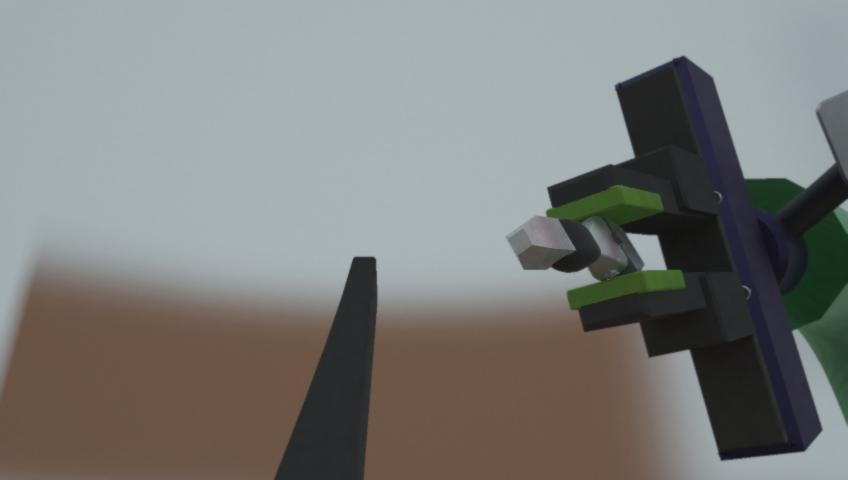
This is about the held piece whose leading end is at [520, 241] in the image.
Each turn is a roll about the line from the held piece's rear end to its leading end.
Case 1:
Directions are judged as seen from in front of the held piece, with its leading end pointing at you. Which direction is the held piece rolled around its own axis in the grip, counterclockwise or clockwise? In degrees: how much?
16 degrees counterclockwise
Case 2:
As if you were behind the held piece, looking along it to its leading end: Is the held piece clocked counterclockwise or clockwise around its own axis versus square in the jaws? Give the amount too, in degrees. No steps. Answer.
16 degrees clockwise
